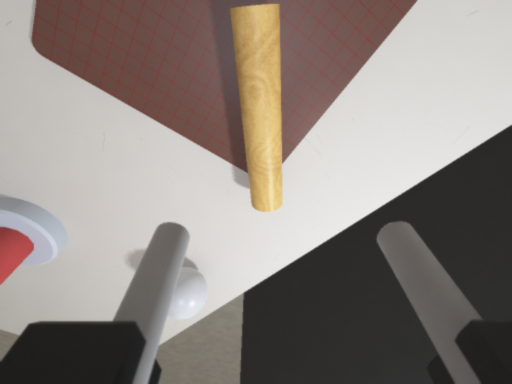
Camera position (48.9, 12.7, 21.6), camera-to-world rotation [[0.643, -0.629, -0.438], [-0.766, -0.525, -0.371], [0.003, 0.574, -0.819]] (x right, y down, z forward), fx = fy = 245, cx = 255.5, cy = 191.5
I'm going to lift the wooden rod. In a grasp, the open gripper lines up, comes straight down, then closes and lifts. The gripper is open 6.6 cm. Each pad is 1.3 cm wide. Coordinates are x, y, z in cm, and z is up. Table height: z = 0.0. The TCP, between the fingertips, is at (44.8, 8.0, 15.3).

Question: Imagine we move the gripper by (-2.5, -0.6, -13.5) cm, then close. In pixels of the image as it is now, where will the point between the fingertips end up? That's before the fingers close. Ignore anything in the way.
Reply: (253, 141)

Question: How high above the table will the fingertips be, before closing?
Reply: 1.8 cm

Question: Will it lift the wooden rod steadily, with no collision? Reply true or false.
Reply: true
